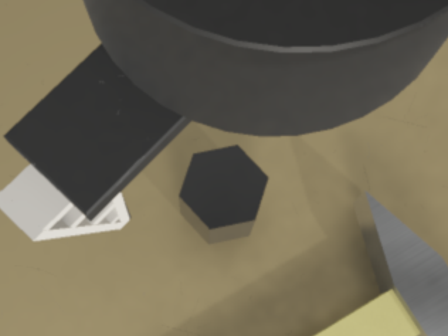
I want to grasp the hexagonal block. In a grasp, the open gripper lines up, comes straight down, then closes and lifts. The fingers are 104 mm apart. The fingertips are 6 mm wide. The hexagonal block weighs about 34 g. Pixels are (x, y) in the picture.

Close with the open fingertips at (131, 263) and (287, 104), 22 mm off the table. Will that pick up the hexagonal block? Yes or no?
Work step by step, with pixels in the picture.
Way in: clear.
The fingers overlap it by 13 mm from their tips.
Width at the pads: 35 mm
Once gripped, the pads press on it head-on.
Weight: about 34 g
Center of mass: (222, 196), 8 mm horizontally from the middle of where it's gripped
The pads can hold that.
Answer: Yes
